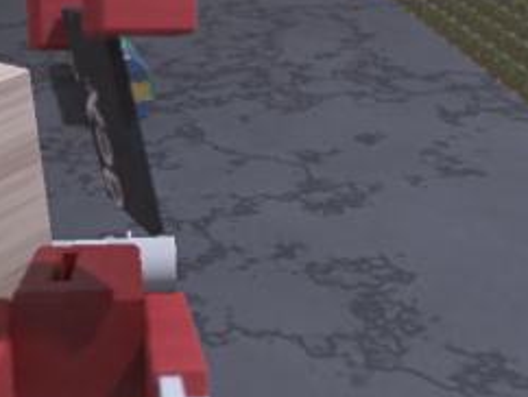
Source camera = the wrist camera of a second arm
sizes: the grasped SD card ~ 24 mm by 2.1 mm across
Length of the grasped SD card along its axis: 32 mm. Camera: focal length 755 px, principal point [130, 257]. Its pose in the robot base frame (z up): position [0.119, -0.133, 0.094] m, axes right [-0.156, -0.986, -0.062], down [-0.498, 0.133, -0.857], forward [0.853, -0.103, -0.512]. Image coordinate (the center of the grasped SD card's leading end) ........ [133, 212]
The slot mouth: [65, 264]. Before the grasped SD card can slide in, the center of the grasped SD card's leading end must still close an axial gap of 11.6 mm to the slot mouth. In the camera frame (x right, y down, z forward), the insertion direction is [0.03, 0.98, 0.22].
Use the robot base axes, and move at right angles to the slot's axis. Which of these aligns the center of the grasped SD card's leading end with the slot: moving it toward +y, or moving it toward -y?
+y
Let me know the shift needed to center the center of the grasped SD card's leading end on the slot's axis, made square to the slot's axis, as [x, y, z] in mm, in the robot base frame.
[15.9, 10.7, -4.2]
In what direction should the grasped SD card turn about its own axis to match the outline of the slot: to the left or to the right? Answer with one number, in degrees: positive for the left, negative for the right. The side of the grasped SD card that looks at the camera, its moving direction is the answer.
16
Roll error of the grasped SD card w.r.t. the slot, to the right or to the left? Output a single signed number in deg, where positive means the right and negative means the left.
16
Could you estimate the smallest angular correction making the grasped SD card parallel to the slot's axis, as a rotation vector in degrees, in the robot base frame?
[12, 10, -3]
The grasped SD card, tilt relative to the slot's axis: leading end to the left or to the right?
Right
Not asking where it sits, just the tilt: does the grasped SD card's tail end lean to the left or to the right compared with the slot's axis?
Left
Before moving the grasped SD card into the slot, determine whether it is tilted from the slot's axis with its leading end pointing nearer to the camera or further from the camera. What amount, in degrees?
Further, 12°
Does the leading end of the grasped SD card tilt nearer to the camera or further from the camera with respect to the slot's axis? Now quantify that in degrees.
Further, 12°
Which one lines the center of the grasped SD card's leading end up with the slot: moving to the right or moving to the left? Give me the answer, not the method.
Left
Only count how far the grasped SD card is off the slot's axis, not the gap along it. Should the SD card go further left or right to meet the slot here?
left
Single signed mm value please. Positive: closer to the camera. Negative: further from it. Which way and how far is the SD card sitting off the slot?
16
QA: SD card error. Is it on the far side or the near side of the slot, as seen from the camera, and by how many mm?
Near side, 16 mm
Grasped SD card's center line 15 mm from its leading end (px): [112, 123]
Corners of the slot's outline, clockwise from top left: [63, 250], [77, 249], [68, 280], [51, 280]
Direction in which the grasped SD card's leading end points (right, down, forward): [0.22, 0.88, 0.41]
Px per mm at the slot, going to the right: 5.5
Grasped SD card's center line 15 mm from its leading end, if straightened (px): [131, 118]
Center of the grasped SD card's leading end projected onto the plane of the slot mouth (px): [135, 282]
